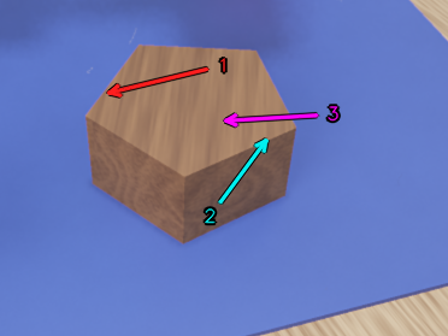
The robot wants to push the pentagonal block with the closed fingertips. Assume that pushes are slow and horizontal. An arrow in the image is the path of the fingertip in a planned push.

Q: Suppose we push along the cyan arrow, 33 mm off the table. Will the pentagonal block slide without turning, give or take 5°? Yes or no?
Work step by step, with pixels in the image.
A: The push goes from (220, 202) to (265, 140).
In the image, it goes mostly up.
The center of mass is at (191, 135). Projected to the push's height, it's at (191, 111).
The push's line passes right of the center of mass.
Pushing up, right of the center of mass, turns it counterclockwise.
Answer: No
